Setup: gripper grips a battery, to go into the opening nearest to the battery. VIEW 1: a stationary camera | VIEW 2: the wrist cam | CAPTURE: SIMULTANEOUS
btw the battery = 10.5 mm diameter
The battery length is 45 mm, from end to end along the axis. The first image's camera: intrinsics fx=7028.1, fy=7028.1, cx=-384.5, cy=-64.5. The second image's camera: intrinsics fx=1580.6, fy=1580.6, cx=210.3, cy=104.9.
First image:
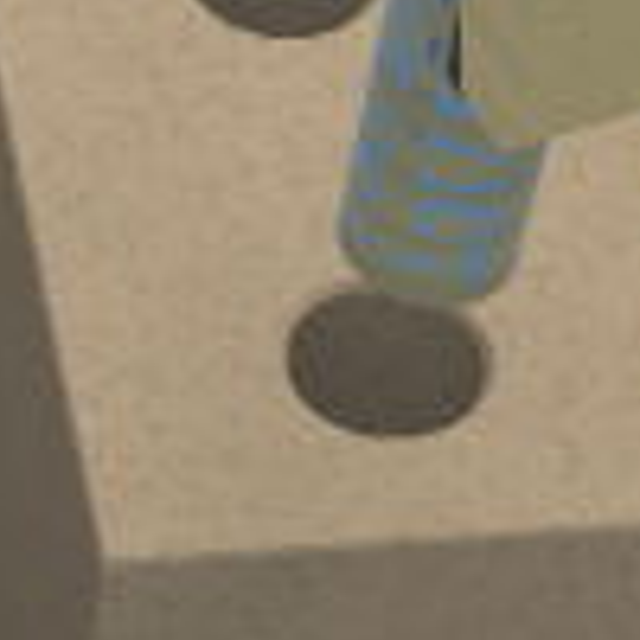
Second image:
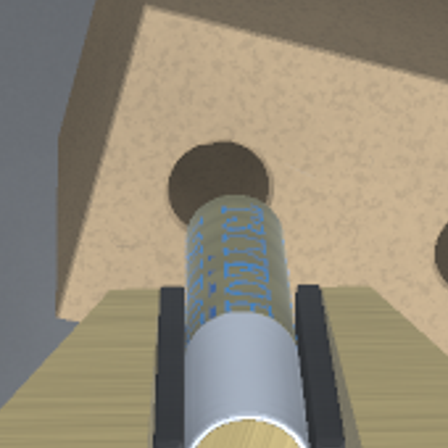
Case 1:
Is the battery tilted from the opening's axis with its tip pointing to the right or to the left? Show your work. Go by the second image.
Tip at (234, 237)
30 mm back along its center line: (242, 382)
If it were straight, that would be at (268, 378)
The difference has a component of 25.6 px to the left
At about 11.17 px/mm, that's 25.6 / 11.17 = 2.3 mm
Its back end leans asin(2.3 / 30) = 4° that way, so its tip points to the right
Answer: right
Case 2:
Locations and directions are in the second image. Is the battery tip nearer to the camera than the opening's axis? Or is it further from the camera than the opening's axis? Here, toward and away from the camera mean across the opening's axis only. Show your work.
The second image: tip at (234, 237), opening at (218, 189)
The first image: tip at (428, 239), opening at (385, 357)
Let g be the gap along the axis, d the offset away from the second image's camera, and s the offset to the right in the second image
s ≈ 0.5 mm
In the second image it looks 5.4 mm out along the axis: 0.4 g + 0.92 d = 5.4
In the first image it looks 6.9 mm out along the axis: 0.68 g + 0.53 d + 0.51 s = 6.9
Solving: g = 7.9 mm, d = 2.5 mm
Answer: further
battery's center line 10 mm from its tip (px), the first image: (455, 123)
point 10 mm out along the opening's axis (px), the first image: (404, 235)
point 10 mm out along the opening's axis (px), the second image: (227, 227)
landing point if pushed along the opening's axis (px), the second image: (227, 208)
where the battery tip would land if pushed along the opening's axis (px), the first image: (412, 334)
